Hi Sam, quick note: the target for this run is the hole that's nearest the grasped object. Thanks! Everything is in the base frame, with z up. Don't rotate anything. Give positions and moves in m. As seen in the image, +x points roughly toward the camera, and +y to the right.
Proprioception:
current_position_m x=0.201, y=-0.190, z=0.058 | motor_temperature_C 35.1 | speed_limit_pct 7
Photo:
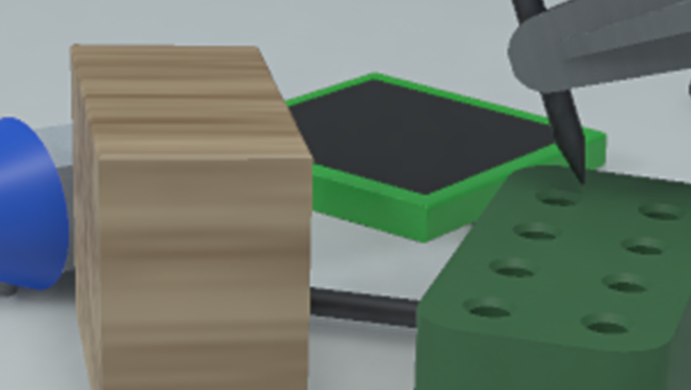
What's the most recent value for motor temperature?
35.1 C
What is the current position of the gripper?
x=0.201, y=-0.190, z=0.058
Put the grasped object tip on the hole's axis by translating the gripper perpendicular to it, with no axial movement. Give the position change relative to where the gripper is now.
x=0.000, y=-0.004, z=0.000
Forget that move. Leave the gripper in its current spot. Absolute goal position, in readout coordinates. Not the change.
x=0.201, y=-0.190, z=0.058
